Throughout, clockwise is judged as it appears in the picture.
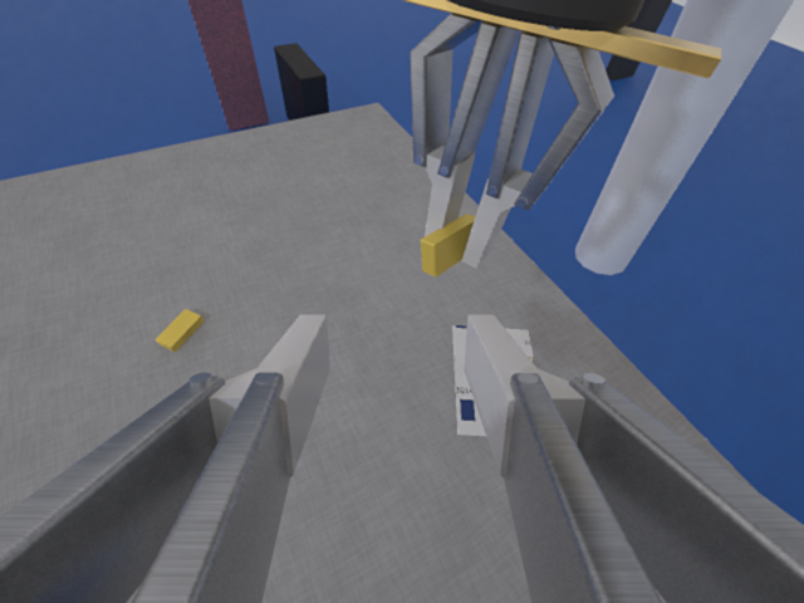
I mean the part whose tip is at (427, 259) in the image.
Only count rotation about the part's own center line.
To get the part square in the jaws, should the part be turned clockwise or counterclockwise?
Clockwise
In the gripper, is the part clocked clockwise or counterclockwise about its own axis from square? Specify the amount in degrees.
Counterclockwise, 16°
